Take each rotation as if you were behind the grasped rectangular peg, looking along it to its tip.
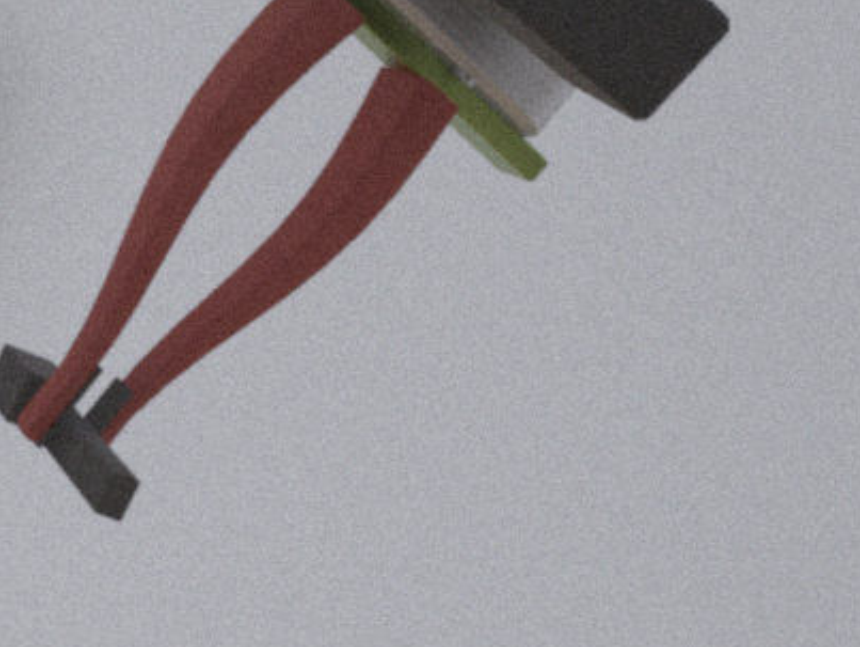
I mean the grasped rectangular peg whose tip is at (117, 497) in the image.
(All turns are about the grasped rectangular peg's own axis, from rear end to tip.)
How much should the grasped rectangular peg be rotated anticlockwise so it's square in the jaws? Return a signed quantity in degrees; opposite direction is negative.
14
